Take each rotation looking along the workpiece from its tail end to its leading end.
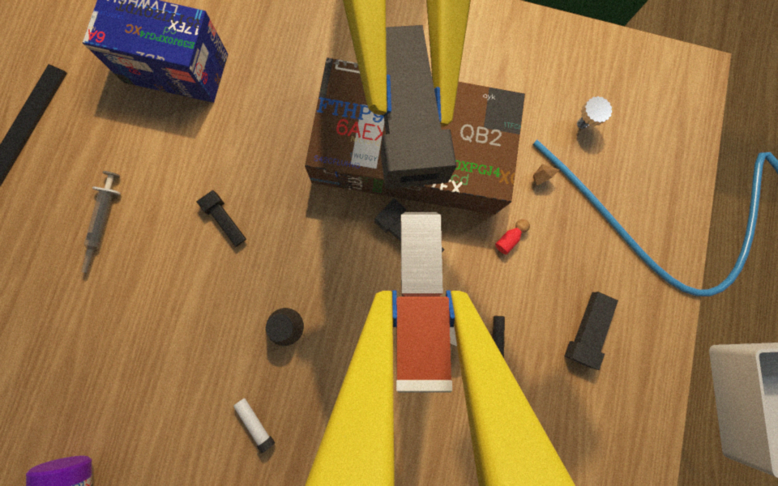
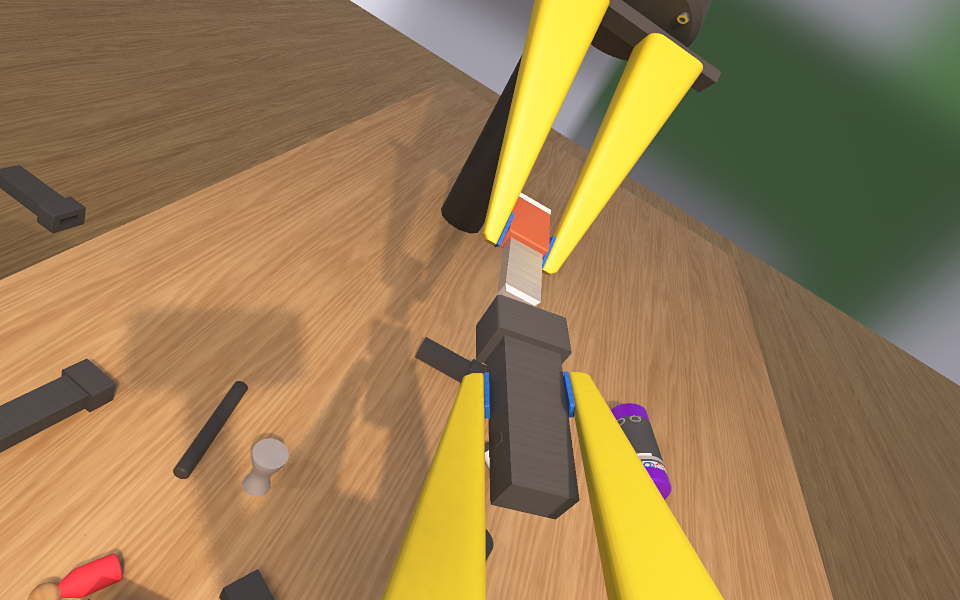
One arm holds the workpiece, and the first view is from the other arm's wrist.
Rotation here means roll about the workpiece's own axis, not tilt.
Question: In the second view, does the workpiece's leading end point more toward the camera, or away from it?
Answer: Away
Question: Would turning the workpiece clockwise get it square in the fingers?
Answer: No
